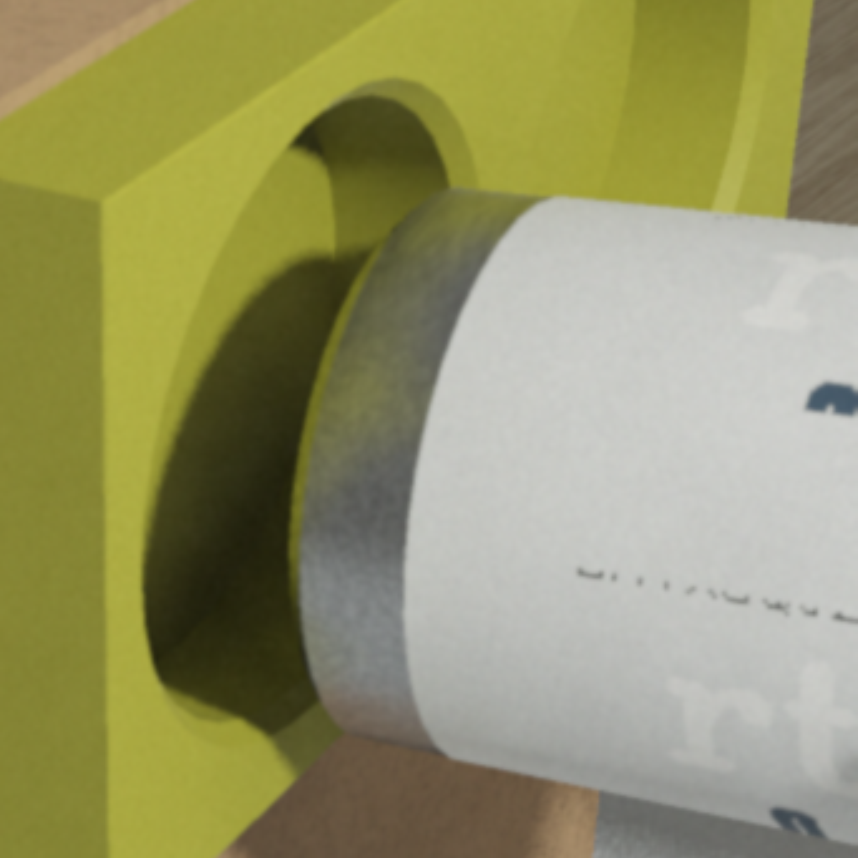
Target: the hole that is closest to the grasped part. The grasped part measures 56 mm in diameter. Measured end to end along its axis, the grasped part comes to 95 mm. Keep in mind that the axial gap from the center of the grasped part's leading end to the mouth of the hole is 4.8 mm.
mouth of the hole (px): (324, 421)
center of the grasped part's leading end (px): (401, 464)
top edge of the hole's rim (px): (418, 105)
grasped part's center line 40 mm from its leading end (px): (806, 528)
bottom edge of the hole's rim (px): (232, 727)
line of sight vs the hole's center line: 65°
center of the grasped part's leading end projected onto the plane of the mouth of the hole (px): (358, 453)
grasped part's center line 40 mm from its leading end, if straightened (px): (792, 570)
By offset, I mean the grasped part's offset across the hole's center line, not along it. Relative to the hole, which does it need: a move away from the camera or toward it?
toward
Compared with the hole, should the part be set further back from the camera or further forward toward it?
Further forward
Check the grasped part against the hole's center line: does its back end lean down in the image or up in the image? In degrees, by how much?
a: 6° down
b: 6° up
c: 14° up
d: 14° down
b
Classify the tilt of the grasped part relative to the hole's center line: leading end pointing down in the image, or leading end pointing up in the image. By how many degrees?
down, 6°
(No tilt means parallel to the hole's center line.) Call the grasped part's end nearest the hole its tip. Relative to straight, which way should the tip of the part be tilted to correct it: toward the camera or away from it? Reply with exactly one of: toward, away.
away
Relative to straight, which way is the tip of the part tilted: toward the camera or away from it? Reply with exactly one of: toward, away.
toward
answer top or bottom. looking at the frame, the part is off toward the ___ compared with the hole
bottom
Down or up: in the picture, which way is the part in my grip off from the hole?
down
